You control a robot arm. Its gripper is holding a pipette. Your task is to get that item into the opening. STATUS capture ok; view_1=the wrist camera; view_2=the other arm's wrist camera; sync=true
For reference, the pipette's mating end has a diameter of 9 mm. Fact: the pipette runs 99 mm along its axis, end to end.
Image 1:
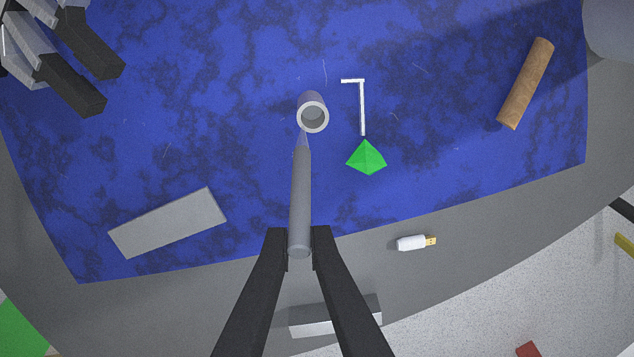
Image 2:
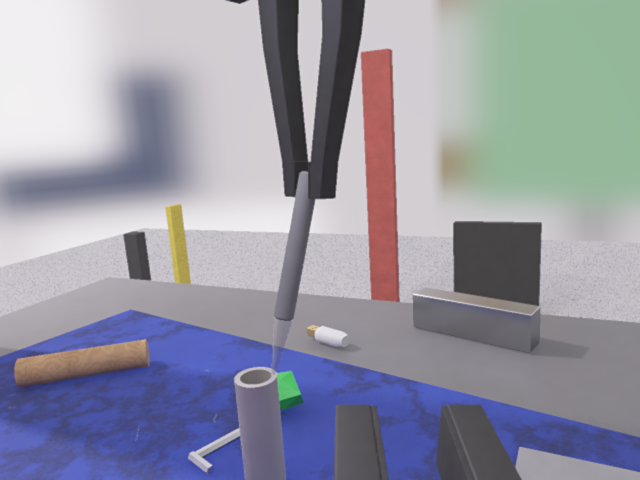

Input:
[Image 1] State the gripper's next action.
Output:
Swing the pipette's back end 17° toward the top of the picture, pivoting on its leading end. Move the pipette 6.5 mm right and 5.9 mm toward the top of the picture. Then guide it straight in.
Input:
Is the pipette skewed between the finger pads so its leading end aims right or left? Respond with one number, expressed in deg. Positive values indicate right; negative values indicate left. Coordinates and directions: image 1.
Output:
2
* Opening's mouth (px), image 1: [312, 117]
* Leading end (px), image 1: [302, 126]
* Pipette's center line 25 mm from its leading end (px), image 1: [302, 148]
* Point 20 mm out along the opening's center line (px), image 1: [314, 124]
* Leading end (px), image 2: [273, 374]
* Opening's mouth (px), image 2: [255, 376]
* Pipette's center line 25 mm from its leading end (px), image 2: [282, 324]
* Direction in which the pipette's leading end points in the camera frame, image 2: [-0.18, 0.98, 0.04]
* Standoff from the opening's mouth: 1.4 mm
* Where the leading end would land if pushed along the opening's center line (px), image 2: [273, 376]
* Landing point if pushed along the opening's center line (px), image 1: [302, 126]
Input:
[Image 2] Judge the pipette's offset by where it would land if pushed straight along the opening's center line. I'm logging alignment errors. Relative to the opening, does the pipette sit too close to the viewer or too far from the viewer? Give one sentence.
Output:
It sits too close to the viewer.
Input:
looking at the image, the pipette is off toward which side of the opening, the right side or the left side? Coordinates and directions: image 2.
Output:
the right side
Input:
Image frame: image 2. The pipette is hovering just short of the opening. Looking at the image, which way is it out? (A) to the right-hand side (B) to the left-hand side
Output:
A
